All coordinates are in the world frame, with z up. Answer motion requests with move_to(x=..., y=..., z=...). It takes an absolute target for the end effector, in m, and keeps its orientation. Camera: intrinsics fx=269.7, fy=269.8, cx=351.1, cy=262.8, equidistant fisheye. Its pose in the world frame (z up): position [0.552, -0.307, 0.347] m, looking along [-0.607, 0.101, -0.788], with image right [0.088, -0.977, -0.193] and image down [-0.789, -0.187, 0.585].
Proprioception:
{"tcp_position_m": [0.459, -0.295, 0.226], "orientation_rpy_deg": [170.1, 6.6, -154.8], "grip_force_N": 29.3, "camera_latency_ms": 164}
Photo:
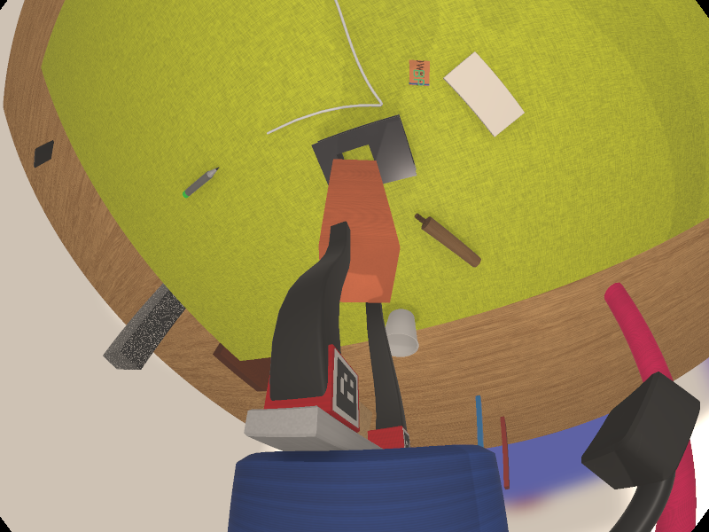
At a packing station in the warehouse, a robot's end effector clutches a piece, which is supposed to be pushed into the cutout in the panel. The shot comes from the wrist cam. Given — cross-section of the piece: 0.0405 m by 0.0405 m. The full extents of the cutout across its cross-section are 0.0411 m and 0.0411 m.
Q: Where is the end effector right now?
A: [0.459, -0.295, 0.226]
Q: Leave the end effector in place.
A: move_to(x=0.459, y=-0.295, z=0.226)
